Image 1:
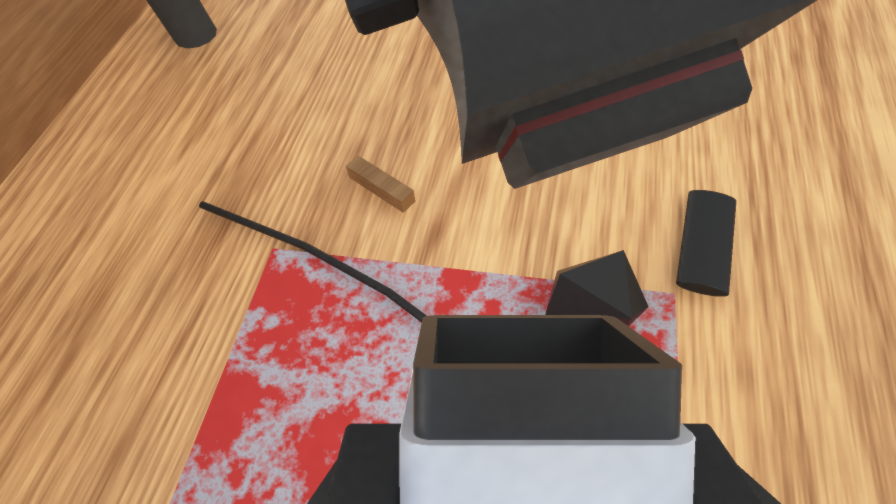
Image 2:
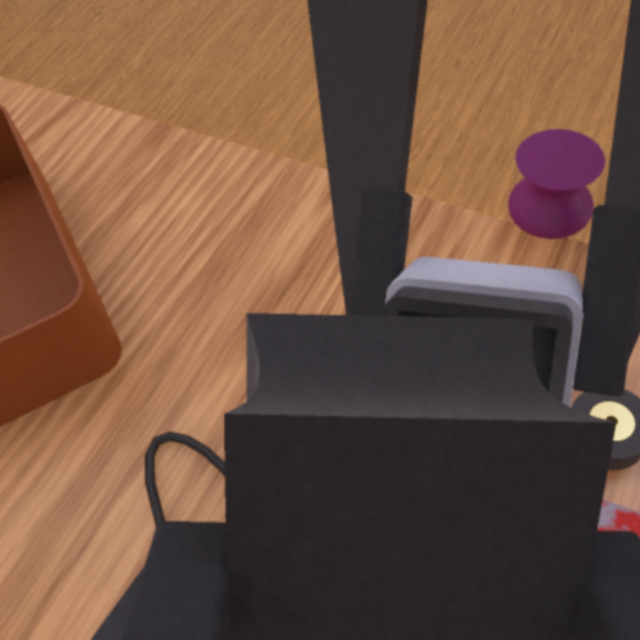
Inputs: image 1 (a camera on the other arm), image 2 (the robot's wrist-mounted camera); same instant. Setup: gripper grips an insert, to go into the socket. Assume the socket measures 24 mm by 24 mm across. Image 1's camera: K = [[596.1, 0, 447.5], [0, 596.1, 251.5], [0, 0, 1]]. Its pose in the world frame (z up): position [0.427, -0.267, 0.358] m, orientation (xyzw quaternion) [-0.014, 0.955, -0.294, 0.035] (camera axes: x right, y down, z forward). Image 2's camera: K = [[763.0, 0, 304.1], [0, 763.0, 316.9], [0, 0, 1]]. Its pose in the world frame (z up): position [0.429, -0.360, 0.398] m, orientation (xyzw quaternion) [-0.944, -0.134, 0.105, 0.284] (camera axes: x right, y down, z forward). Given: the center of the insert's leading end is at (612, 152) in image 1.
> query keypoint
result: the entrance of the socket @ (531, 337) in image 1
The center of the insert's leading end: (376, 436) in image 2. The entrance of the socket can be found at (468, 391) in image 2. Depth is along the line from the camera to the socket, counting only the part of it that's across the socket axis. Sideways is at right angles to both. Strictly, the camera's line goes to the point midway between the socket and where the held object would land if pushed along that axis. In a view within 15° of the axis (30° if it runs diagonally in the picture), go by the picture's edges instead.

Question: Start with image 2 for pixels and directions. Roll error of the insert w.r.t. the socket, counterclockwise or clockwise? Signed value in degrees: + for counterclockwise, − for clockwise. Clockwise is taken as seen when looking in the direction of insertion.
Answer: 0
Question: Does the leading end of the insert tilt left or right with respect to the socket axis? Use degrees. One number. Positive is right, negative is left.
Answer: -19
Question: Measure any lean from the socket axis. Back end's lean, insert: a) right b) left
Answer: a
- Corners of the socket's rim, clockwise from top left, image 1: (437, 318), (602, 318), (660, 363), (433, 363)
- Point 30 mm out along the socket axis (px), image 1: (534, 94)
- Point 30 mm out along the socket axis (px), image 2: (437, 478)
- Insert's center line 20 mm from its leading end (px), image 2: (391, 525)
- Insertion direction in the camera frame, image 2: [0.32, -0.26, 0.91]
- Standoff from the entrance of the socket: 22.9 mm
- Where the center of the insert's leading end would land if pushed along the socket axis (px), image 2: (409, 378)
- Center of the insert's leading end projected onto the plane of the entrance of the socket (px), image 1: (608, 338)
